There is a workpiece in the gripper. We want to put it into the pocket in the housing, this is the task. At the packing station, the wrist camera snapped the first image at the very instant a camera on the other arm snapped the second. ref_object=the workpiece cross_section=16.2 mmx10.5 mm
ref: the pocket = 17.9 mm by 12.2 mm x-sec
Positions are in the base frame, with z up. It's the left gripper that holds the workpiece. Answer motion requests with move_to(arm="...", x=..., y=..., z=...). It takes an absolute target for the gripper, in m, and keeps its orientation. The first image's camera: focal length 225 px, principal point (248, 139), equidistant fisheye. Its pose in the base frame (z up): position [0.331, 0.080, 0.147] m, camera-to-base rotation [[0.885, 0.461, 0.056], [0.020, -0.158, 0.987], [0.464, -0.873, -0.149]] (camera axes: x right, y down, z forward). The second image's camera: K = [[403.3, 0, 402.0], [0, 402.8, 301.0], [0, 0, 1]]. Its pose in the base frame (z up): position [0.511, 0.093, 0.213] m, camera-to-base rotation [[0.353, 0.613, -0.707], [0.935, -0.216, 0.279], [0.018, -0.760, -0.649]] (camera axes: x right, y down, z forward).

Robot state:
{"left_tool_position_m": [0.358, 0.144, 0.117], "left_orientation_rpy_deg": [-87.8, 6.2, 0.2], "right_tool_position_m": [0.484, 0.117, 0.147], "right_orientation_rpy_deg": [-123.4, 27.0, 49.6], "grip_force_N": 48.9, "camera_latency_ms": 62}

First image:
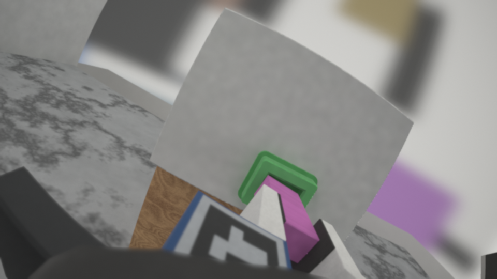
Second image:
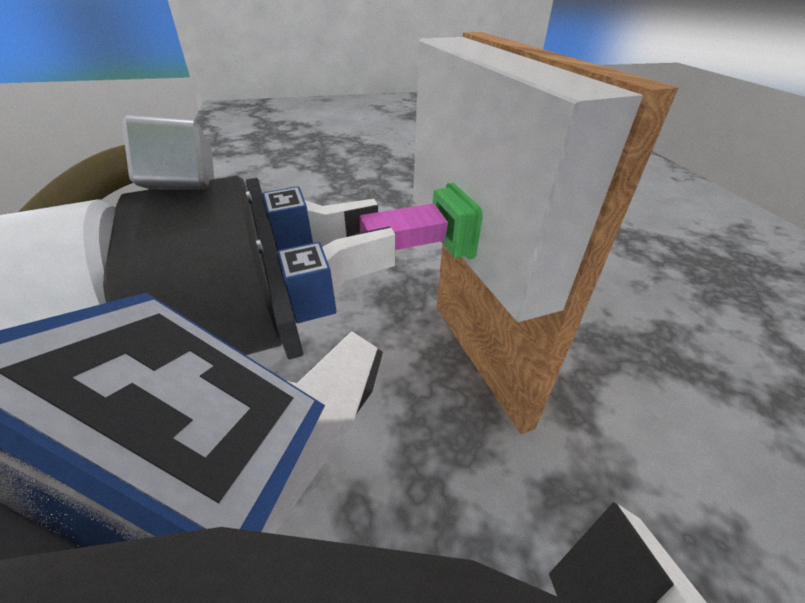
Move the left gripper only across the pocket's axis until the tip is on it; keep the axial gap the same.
move_to(arm="left", x=0.360, y=0.144, z=0.117)
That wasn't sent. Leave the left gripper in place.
move_to(arm="left", x=0.358, y=0.144, z=0.117)
